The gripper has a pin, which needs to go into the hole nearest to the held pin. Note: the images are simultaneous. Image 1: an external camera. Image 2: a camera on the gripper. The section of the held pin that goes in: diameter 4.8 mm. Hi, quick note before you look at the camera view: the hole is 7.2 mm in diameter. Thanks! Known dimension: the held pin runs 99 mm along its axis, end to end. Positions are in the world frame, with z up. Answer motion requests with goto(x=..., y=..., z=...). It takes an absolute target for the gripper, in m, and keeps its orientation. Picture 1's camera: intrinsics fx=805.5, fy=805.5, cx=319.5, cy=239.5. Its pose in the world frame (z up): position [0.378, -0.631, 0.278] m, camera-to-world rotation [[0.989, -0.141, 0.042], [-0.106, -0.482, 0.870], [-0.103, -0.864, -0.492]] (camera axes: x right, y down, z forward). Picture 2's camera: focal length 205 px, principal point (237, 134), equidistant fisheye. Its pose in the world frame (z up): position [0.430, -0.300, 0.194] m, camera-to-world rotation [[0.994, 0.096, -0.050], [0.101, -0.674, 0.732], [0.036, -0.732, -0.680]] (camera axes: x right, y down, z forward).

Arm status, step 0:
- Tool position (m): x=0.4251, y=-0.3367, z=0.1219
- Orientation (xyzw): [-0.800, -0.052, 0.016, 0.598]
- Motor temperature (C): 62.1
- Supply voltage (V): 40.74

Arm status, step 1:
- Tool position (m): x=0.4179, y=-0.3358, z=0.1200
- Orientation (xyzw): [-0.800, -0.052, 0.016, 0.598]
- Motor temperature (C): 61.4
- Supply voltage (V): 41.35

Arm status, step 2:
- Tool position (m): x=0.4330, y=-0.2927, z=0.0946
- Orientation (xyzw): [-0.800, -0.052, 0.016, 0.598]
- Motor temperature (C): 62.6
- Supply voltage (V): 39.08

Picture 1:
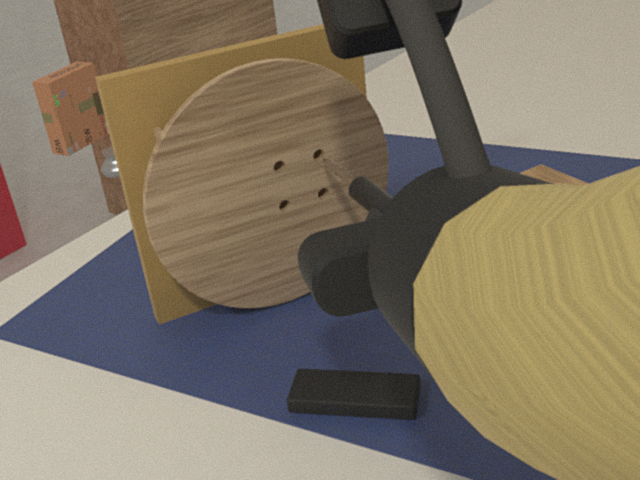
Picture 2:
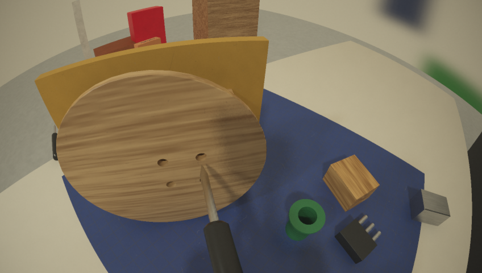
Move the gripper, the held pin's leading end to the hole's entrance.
goto(x=0.4314, y=-0.2867, z=0.0946)
